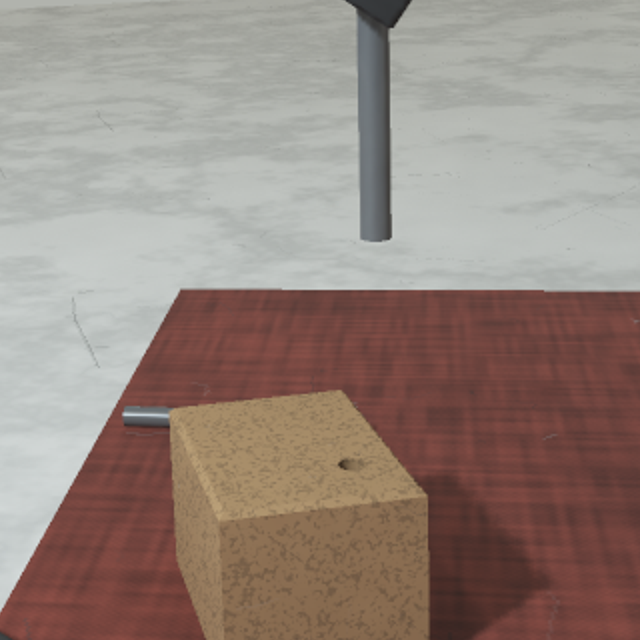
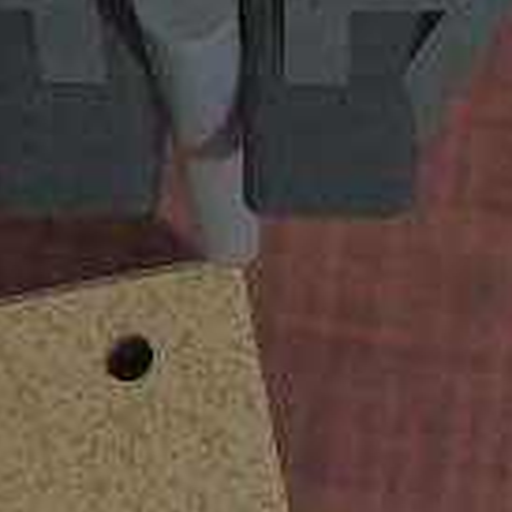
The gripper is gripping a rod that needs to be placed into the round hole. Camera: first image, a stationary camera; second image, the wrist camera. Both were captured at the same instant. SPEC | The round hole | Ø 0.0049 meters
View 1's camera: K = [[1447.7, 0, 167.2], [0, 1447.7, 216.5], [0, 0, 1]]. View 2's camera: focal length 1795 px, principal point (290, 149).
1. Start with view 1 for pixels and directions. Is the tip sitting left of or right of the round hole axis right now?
right
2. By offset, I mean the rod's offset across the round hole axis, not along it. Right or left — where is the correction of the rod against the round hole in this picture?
Left
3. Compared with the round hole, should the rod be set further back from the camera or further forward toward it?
Further back
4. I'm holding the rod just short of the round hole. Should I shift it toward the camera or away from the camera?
I should shift it away from the camera.
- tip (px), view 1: (376, 237)
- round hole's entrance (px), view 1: (352, 464)
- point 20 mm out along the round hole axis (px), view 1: (350, 349)
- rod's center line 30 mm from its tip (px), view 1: (373, 37)
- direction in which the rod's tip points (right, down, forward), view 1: [0.05, 0.97, 0.24]
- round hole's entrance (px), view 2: (128, 356)
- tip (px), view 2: (230, 240)
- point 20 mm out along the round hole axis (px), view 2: (107, 324)
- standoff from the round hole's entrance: 41 mm
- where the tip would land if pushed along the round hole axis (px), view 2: (245, 325)
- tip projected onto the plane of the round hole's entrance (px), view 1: (379, 493)
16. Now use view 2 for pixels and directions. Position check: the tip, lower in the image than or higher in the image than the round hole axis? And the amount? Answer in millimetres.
higher, 3 mm
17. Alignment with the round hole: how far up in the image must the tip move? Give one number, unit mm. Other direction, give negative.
-3
